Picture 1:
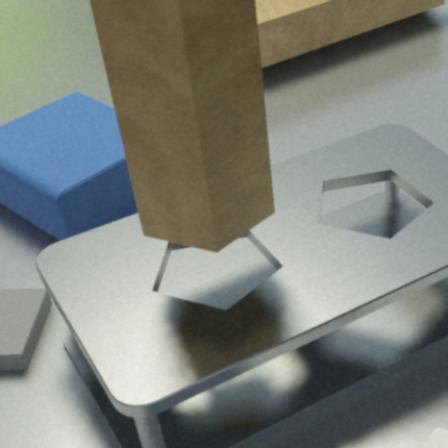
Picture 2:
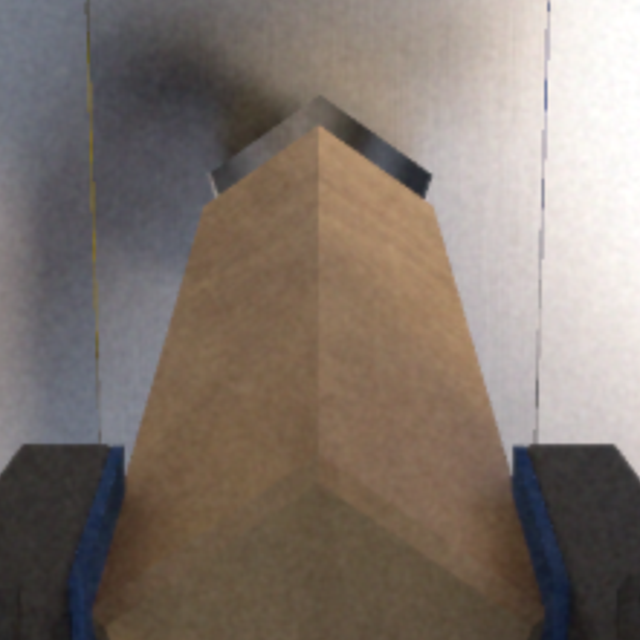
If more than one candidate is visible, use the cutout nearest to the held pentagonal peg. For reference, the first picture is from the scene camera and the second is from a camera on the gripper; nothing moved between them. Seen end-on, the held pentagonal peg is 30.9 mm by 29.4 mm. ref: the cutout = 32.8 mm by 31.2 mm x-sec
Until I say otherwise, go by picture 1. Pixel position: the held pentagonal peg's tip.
(207, 215)

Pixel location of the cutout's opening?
(215, 265)

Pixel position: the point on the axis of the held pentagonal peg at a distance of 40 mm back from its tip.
(182, 59)

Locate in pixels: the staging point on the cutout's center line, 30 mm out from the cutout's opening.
(199, 163)

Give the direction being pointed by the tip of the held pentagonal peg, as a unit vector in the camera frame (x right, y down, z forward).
[0.02, 0.76, 0.65]

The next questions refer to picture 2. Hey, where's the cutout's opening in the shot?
(320, 210)

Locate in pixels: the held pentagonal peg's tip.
(318, 239)

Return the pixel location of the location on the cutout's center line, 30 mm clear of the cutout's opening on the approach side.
(320, 271)

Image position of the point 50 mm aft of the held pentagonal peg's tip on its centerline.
(318, 372)

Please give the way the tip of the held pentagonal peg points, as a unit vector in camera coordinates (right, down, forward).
[0.00, -0.19, 0.98]

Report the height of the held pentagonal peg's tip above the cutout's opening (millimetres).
15.5 mm

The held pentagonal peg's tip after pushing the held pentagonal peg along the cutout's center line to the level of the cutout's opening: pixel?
(318, 210)

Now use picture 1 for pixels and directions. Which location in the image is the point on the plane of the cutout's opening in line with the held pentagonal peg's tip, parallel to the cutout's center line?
(215, 265)

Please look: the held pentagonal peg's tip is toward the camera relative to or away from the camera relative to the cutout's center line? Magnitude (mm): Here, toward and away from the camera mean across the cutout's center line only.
Toward, 0.2 mm
